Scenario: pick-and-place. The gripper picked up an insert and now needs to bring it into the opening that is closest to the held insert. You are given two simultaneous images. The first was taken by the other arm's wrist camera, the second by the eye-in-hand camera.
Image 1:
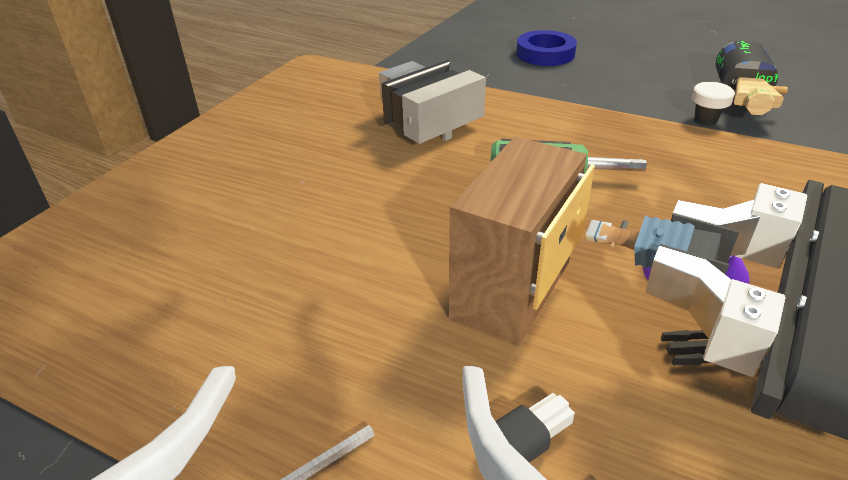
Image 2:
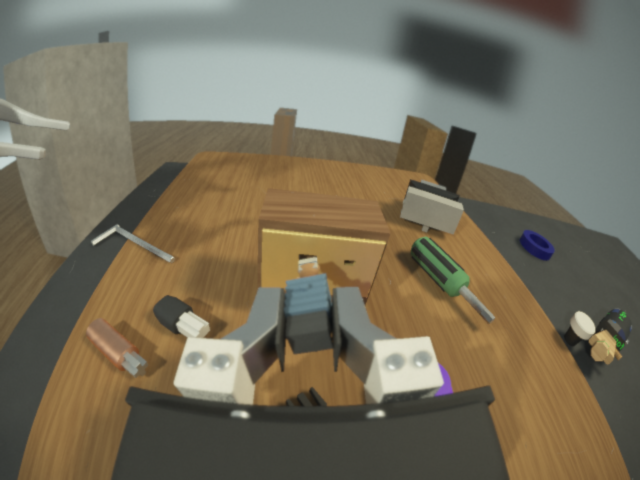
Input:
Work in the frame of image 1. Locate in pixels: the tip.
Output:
(589, 230)
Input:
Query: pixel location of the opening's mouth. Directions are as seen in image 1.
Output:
(562, 235)
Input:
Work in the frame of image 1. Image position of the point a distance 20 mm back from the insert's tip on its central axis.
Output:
(638, 240)
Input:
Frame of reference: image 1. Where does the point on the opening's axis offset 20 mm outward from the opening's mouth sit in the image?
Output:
(609, 249)
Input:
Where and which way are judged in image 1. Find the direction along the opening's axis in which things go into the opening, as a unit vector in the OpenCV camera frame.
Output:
[-0.87, -0.30, 0.40]
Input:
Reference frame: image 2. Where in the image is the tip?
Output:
(308, 262)
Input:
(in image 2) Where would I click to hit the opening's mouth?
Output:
(307, 259)
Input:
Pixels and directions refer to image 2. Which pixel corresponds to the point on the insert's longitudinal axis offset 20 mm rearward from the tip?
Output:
(309, 289)
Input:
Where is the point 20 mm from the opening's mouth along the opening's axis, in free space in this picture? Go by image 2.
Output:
(306, 286)
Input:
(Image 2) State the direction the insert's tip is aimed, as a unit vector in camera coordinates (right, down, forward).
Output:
[-0.04, -0.48, 0.88]
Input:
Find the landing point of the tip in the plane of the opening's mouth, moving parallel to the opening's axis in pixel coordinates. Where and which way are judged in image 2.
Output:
(308, 249)
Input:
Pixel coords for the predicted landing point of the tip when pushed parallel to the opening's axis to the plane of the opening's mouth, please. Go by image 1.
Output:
(564, 223)
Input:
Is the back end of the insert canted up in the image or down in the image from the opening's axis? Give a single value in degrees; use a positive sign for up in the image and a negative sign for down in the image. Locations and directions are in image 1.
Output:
5
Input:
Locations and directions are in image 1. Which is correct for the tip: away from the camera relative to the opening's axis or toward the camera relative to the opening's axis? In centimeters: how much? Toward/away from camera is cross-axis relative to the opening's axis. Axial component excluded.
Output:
0.38 cm toward
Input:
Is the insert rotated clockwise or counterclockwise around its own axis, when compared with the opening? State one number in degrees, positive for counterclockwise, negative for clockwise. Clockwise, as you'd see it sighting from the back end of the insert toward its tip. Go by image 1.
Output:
19
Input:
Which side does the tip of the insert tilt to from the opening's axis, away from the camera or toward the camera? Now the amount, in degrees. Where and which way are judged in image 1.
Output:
4 degrees away
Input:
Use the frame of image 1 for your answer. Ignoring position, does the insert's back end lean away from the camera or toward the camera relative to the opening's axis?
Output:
toward
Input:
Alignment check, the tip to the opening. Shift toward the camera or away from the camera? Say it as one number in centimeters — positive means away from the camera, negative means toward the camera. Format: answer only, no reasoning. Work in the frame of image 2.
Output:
0.63
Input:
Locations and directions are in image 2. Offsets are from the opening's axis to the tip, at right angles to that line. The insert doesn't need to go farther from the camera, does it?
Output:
Yes, it does.
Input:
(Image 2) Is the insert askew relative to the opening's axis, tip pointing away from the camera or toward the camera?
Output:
away
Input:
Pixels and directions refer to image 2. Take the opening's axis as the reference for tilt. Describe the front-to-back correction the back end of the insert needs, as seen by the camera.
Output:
Leaning away from the camera
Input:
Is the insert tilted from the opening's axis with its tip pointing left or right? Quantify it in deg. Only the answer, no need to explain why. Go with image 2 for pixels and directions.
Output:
1 degree left
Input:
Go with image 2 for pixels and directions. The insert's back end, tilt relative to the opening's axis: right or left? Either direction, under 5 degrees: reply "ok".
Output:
ok
